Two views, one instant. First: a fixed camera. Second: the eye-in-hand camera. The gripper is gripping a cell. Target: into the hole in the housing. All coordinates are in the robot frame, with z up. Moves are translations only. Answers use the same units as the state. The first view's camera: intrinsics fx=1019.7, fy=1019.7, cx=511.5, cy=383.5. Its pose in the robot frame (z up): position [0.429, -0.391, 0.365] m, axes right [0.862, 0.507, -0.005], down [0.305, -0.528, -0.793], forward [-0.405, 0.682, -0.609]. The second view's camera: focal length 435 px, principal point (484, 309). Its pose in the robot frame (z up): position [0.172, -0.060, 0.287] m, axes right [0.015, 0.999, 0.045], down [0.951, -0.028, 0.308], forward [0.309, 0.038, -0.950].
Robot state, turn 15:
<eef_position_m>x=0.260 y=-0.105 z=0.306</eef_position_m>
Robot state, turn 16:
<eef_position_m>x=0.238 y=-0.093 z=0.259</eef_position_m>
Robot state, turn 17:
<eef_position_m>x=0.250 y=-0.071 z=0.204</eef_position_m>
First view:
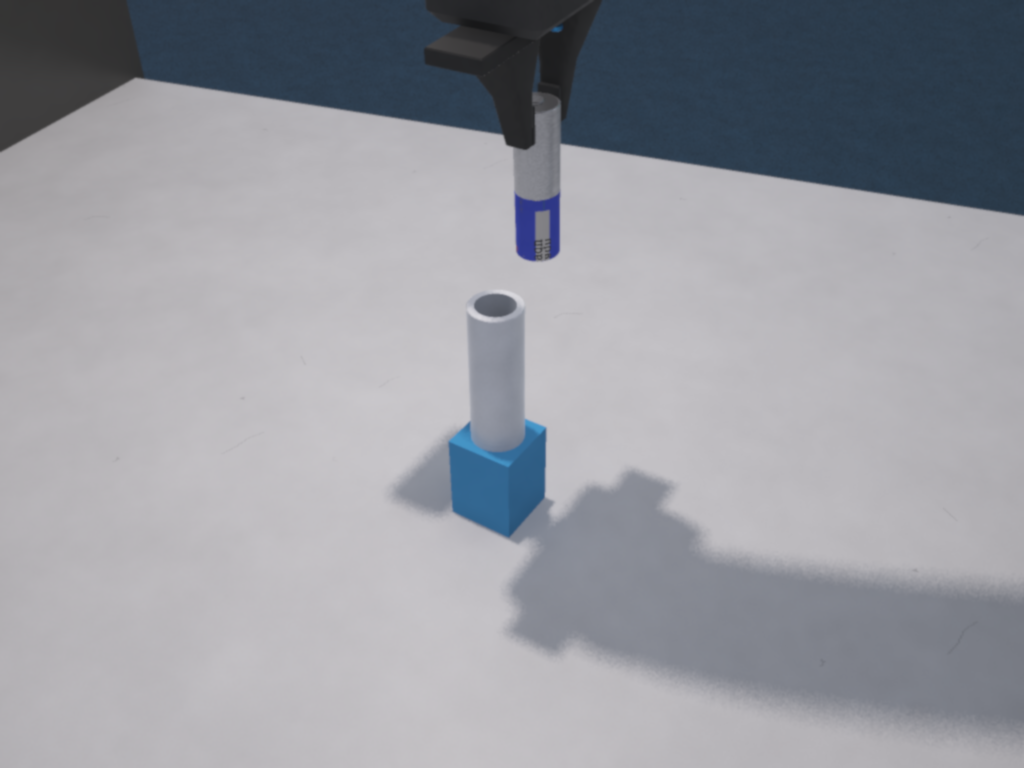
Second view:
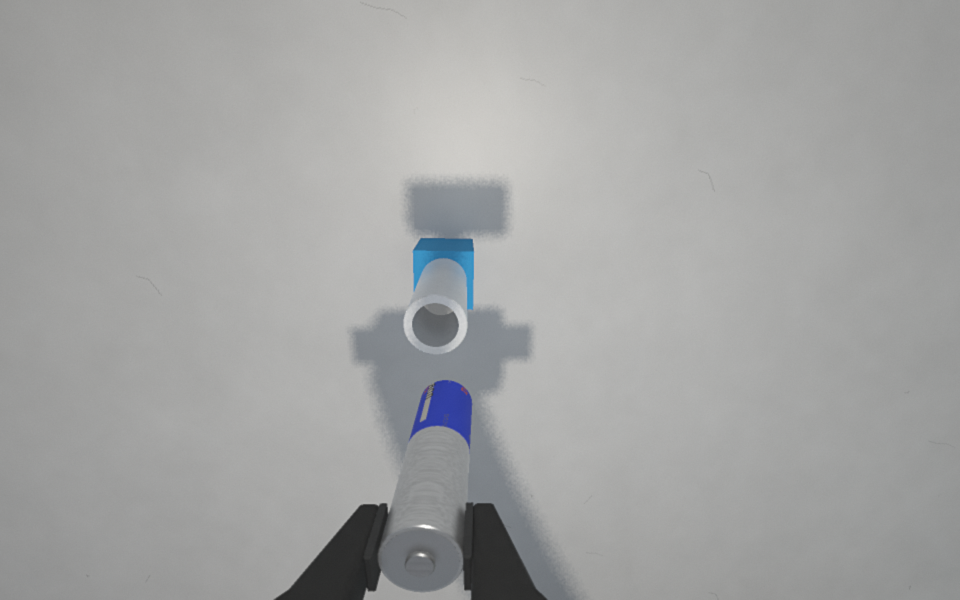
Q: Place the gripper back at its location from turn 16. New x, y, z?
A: x=0.238 y=-0.093 z=0.259
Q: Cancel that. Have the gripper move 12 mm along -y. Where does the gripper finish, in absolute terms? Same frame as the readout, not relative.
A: x=0.250 y=-0.083 z=0.204
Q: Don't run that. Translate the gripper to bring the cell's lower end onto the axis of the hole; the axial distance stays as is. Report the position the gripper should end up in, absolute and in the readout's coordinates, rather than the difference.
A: x=0.232 y=-0.076 z=0.204
